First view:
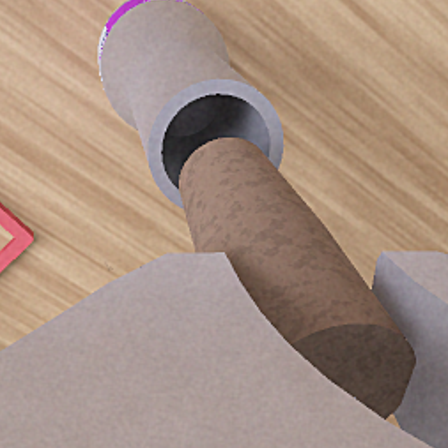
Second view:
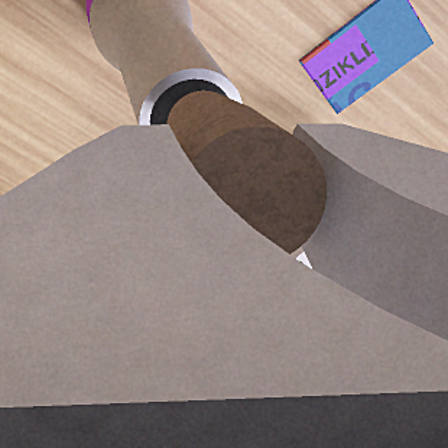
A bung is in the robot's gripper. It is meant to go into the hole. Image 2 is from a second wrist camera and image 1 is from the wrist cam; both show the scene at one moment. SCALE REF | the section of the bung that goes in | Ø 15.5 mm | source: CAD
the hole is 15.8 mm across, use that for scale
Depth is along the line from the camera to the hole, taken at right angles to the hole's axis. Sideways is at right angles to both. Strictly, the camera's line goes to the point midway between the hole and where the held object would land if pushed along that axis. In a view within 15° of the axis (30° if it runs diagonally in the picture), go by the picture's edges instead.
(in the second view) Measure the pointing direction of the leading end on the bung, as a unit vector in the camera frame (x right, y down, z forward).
[0.03, -0.29, 0.96]
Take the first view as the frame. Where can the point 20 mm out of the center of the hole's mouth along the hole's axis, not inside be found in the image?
[242, 191]
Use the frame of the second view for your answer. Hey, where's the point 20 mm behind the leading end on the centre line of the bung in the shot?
[221, 153]
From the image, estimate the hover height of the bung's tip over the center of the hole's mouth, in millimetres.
8.1
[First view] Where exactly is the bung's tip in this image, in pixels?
[223, 179]
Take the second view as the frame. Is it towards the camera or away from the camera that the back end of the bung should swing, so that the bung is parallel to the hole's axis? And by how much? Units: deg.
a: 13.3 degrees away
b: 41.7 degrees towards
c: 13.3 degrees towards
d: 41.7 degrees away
a
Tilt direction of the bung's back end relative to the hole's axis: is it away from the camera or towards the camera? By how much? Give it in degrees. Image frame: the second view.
13.3 degrees towards
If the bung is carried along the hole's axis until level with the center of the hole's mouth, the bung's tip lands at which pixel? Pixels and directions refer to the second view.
[192, 108]
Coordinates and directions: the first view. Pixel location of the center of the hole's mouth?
[215, 149]
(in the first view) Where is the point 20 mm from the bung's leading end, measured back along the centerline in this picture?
[266, 262]
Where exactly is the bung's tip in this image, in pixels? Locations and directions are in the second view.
[202, 126]
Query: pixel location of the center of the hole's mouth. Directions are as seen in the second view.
[191, 119]
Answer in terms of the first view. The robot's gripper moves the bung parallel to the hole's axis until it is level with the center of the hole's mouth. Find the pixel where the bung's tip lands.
[214, 163]
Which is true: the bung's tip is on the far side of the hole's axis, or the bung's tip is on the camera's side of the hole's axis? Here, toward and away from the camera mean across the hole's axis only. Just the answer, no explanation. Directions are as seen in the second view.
camera's side
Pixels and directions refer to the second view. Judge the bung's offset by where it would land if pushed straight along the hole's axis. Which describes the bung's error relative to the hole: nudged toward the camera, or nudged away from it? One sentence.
It's nudged toward the camera.
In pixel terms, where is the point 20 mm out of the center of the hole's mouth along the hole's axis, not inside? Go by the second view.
[216, 167]
